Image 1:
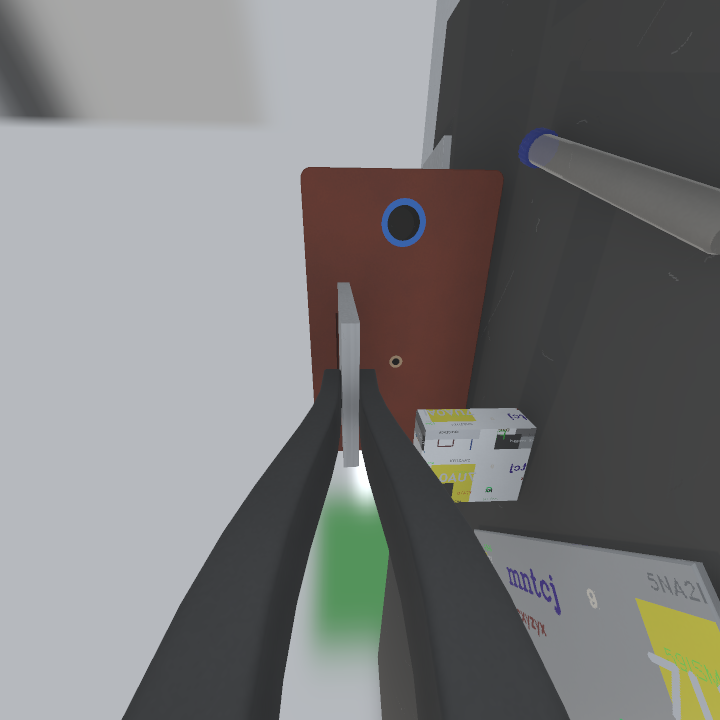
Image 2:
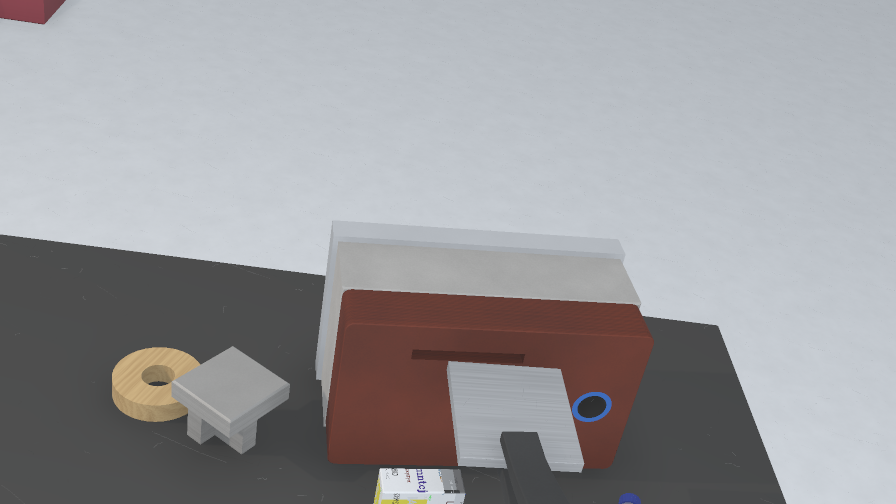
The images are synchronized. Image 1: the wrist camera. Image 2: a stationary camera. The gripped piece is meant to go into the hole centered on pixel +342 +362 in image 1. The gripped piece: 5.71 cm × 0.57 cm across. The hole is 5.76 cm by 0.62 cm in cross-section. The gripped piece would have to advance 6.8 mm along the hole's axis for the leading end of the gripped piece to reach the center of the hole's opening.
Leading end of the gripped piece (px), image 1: (344, 337)
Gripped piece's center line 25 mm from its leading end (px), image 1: (346, 357)
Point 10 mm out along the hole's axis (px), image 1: (342, 369)
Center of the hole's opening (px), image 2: (468, 356)
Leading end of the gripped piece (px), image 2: (503, 369)
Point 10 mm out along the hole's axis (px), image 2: (471, 369)
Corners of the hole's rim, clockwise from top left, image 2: (412, 349), (525, 354), (522, 363), (410, 359)
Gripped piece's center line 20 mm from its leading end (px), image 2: (509, 397)
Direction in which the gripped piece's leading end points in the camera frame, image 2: [-0.08, -0.59, 0.80]
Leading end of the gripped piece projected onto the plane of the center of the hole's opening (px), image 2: (501, 360)
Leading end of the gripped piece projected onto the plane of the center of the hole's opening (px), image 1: (344, 333)

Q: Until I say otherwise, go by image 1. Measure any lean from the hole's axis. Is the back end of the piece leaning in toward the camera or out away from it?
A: away

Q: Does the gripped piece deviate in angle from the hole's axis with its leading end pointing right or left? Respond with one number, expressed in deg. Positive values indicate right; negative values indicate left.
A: -2.5

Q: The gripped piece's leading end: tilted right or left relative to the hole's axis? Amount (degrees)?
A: 2.5° left

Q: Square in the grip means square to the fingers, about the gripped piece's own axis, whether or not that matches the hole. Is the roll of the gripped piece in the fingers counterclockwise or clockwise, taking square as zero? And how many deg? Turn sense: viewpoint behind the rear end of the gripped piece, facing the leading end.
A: 0.1° clockwise

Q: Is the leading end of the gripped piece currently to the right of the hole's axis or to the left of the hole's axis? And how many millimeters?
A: 0.7 mm right

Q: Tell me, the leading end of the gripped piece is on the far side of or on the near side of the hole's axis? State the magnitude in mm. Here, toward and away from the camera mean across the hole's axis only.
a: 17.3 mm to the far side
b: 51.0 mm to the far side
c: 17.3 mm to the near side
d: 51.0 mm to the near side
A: c

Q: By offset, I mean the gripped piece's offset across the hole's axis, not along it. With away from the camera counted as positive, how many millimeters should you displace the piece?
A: 17.3 mm
